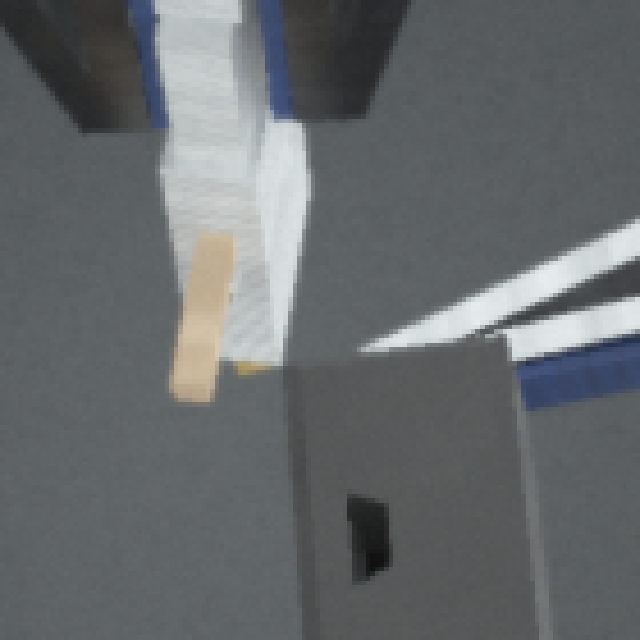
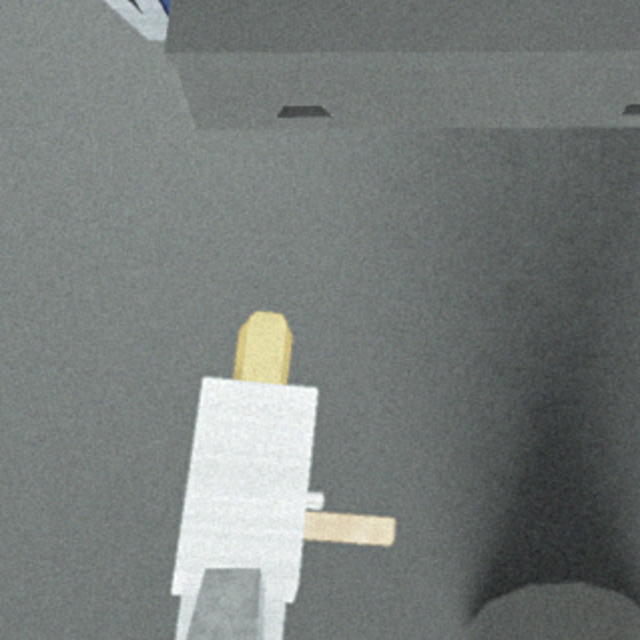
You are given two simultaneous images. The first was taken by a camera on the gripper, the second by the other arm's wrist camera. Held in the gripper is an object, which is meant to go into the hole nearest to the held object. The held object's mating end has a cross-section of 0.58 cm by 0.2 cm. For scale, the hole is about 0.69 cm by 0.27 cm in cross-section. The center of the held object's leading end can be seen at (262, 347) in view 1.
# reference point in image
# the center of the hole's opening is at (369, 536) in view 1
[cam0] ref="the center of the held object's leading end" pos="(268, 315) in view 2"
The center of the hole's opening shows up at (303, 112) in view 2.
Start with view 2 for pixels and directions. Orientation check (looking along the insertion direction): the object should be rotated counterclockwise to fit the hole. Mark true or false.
True
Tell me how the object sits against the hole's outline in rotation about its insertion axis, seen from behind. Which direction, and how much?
Clockwise, 12 degrees
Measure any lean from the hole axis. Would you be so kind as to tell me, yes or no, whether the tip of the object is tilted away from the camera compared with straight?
Yes
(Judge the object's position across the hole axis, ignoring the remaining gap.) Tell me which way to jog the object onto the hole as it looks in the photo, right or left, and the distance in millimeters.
Right, 2.1 millimeters
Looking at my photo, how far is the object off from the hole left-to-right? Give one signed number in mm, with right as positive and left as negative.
-2.1 mm
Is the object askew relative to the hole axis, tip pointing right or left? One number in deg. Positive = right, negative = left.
2
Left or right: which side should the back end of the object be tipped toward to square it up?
Right
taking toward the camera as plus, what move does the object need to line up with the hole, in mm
+3.7 mm
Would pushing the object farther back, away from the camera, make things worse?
Yes
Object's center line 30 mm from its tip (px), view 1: (227, 97)
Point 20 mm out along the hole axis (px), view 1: (328, 413)
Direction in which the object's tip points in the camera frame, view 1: [-0.01, 0.48, 0.88]
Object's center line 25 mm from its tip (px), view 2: (242, 525)
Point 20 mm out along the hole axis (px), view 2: (292, 261)
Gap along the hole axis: 25.1 mm
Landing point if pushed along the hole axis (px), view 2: (284, 127)
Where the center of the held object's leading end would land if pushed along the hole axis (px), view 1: (318, 506)
